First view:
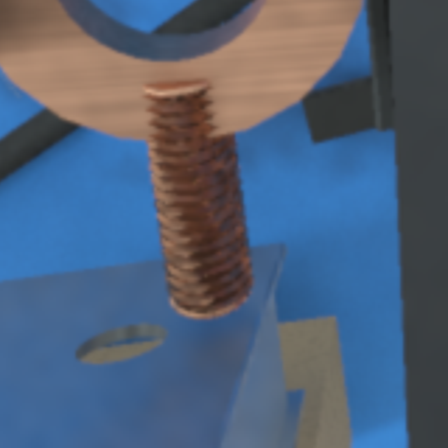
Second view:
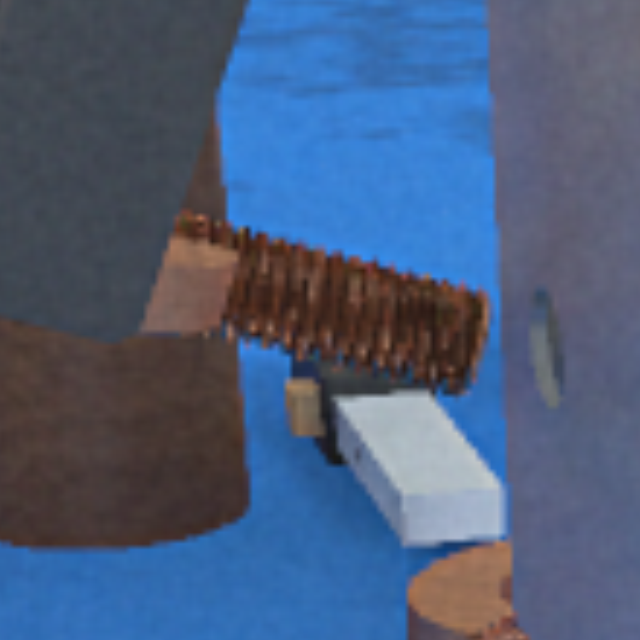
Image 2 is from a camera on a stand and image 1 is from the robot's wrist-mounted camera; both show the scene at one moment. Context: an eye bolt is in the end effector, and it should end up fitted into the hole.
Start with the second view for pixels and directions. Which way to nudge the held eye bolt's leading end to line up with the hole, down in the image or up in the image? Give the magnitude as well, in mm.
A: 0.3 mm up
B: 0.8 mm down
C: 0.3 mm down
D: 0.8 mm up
B

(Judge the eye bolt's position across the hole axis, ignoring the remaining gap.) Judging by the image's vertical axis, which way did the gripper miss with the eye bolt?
Up

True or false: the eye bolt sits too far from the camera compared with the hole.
True

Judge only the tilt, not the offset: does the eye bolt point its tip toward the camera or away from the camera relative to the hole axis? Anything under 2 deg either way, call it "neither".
neither
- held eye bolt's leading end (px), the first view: [211, 291]
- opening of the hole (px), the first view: [121, 342]
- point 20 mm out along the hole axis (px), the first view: [100, 164]
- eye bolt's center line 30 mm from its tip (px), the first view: [180, 57]
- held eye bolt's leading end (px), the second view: [473, 345]
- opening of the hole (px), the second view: [546, 348]
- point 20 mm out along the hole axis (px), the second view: [309, 370]
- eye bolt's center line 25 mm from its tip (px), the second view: [187, 270]
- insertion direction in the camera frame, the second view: [0.92, -0.12, 0.38]
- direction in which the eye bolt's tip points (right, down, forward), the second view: [0.89, 0.22, 0.41]
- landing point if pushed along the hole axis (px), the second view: [515, 341]
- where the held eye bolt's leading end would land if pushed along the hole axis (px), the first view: [215, 324]
